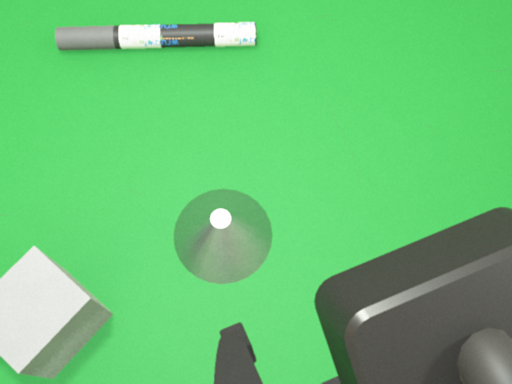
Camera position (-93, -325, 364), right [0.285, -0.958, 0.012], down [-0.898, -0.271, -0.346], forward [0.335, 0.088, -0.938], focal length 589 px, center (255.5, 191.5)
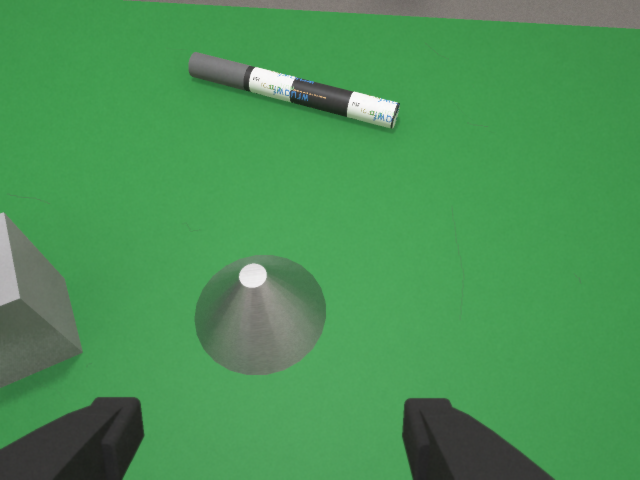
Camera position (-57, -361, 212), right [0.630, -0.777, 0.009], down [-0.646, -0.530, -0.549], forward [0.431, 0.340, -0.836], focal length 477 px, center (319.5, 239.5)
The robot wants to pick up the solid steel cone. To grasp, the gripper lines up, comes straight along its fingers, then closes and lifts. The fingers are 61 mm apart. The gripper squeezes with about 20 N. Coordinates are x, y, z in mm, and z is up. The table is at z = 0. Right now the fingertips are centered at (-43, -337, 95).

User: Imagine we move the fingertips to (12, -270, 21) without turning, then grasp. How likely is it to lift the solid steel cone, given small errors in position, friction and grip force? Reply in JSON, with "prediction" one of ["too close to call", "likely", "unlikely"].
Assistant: {"prediction": "unlikely"}

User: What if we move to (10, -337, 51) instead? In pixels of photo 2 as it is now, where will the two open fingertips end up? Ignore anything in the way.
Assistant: (297, 327) and (465, 328)

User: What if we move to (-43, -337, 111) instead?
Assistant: (120, 400) and (414, 401)

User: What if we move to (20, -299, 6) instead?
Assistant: (252, 303) and (380, 303)

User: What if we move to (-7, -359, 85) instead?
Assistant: (313, 372) and (538, 373)

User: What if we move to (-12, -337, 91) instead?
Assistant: (238, 329) and (463, 330)

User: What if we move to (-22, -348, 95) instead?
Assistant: (239, 377) and (486, 378)
